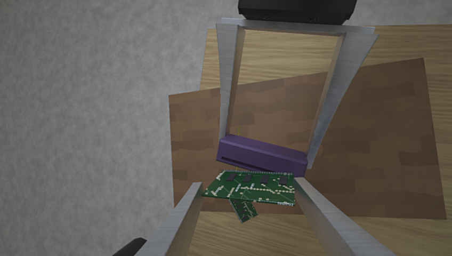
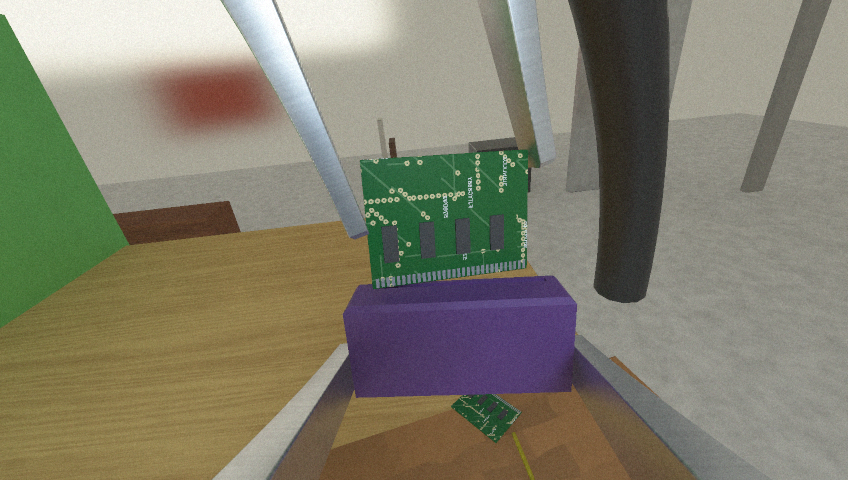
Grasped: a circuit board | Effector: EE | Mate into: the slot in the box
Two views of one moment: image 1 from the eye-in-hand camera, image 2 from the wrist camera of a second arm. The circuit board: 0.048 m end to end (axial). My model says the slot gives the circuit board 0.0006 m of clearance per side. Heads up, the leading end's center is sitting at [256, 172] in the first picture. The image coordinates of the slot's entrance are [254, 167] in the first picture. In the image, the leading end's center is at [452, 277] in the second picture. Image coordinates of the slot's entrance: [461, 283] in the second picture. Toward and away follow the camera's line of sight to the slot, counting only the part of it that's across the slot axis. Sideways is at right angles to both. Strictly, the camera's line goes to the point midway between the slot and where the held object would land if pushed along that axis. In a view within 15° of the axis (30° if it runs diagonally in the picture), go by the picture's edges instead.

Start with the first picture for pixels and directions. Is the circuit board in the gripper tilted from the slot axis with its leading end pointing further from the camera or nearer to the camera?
nearer
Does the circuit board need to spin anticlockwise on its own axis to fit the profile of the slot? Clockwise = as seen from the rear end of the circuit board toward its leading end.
no
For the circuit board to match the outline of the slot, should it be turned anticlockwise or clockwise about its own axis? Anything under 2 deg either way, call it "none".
clockwise
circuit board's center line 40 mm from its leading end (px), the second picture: [448, 176]
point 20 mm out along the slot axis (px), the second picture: [459, 233]
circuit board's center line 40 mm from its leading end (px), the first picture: [246, 194]
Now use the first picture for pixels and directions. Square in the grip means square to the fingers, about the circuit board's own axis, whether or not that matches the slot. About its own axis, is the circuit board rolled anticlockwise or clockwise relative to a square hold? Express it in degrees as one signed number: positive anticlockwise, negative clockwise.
0.4
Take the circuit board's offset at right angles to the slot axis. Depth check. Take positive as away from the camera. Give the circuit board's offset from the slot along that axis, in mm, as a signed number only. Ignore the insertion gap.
+3
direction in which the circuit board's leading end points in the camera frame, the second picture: [0.06, 0.97, 0.24]
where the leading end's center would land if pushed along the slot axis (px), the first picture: [256, 171]
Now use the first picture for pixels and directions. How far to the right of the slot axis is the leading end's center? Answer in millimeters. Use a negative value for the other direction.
4
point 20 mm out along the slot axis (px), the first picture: [249, 175]
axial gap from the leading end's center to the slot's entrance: 1 mm
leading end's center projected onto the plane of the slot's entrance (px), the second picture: [452, 280]
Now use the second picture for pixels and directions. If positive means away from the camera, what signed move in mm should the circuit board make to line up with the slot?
-3 mm
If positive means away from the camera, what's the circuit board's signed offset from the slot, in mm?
+3 mm
